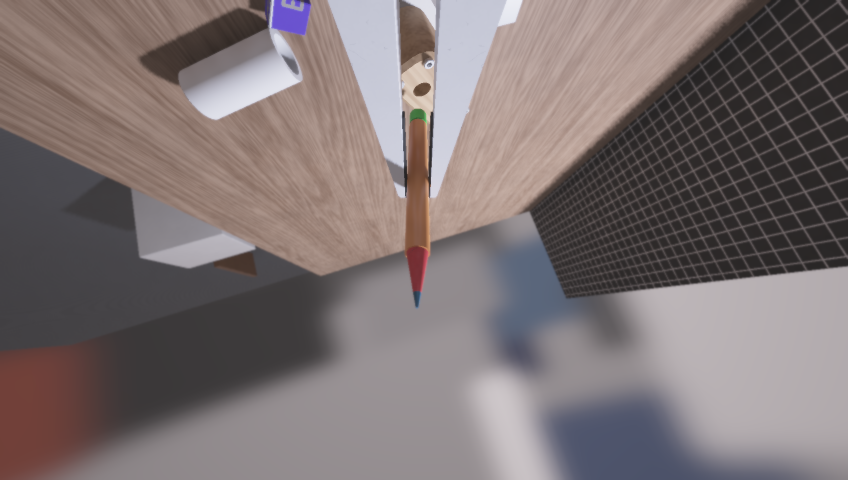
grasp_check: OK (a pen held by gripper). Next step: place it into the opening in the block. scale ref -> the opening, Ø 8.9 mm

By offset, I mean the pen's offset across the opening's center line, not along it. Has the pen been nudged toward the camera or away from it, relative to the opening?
Away from it

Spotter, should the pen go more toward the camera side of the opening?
Yes

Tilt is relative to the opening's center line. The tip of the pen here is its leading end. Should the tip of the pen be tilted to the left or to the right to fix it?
The tip should be tilted to the left.

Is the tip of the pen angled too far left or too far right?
Too far right

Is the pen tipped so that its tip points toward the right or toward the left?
Its tip points toward the right.

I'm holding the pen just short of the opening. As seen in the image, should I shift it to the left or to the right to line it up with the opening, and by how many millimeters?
To the right, 5.9 mm

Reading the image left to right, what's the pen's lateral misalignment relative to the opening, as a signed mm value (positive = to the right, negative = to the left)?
-5.9 mm

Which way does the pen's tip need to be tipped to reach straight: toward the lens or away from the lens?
Toward the lens, by 29°.

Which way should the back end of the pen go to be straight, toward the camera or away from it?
Away from the camera, by 29°.
